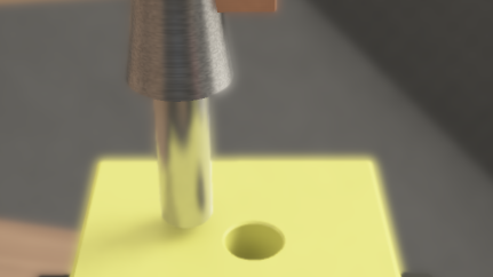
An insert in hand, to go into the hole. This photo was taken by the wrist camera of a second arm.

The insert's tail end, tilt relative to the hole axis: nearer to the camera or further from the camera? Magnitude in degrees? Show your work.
If it were straight, the insert would be seen about 53° from end-on
It's seen about 53° from end-on
Its tail end leans 53 - 53 = 0°
Answer: 0°
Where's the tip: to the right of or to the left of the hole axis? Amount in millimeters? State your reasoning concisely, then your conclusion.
Tip at [186, 212], hole at [253, 239]
Gap along the axis ≈ 1.6 mm
Pushed straight in, it lands at [187, 224]
Its miss has a component of 66.2 px to the left
Scale that way ≈ 9.08 px/mm
Offset = 66.2 / 9.08 = 7.3 mm
Answer: 7.3 mm left
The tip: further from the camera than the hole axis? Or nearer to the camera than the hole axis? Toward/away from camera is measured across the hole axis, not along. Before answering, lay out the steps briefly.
Tip at [186, 212], hole at [253, 239]
Gap along the axis ≈ 1.6 mm
Pushed straight in, it lands at [187, 224]
Its miss has a component of 17.0 px further from the camera
Scale that way ≈ 5.67 px/mm
Offset = 17.0 / 5.67 = 3.0 mm
Answer: Further
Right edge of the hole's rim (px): [282, 239]
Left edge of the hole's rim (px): [224, 240]
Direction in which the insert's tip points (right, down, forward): [-0.01, 0.79, 0.61]
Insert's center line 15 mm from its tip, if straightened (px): [180, 92]
